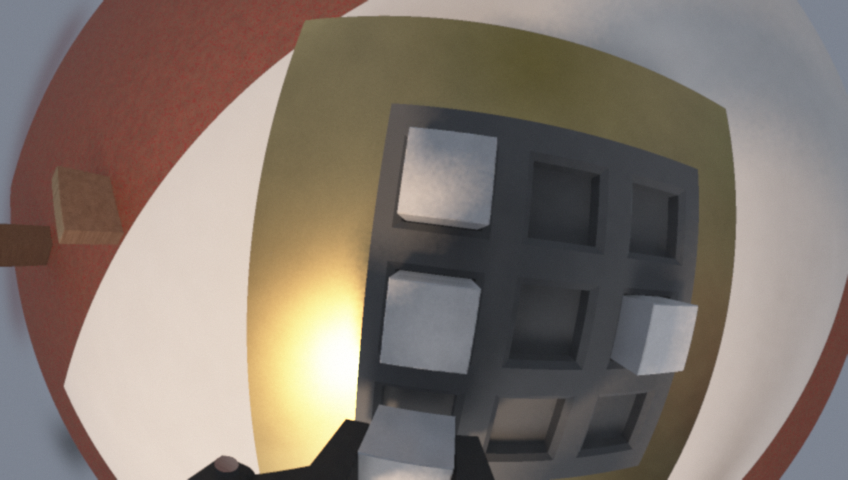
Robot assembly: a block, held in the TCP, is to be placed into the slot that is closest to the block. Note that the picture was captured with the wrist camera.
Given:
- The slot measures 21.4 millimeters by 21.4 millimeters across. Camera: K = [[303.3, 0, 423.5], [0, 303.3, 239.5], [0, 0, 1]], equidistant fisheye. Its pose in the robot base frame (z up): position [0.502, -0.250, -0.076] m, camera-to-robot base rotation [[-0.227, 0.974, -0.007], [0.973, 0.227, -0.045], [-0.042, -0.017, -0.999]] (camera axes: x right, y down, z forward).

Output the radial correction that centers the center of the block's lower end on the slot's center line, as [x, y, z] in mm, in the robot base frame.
[-1.0, -0.1, 0.0]
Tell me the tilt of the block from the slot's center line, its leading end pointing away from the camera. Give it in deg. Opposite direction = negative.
-4
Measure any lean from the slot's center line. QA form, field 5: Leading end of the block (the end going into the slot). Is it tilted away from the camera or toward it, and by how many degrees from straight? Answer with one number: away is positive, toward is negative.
-4°
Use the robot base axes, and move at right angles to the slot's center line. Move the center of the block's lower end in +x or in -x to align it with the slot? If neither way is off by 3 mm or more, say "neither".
neither
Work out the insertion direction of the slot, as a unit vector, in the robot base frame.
[0.00, 0.00, -1.00]
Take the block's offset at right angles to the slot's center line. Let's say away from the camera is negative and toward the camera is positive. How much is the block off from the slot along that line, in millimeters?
-1 mm
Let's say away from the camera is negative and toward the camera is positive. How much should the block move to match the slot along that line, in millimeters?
+1 mm
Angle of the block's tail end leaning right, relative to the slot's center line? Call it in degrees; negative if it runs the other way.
-3
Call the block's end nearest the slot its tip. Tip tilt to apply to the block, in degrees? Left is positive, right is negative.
+3°
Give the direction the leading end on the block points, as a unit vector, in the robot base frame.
[-0.07, 0.04, -1.00]
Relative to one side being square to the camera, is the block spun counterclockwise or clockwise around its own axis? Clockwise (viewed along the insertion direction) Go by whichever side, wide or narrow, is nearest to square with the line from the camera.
counterclockwise
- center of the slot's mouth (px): [414, 424]
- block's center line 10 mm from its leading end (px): [407, 462]
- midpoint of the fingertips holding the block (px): [408, 450]
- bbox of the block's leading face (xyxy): [375, 403, 455, 466]
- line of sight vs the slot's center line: 34°
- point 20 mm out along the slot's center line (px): [409, 468]
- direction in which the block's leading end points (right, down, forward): [0.10, -0.05, 0.99]
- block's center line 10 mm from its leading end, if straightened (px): [410, 460]
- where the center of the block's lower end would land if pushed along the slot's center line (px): [414, 427]
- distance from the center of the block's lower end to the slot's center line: 1 mm
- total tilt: 5°
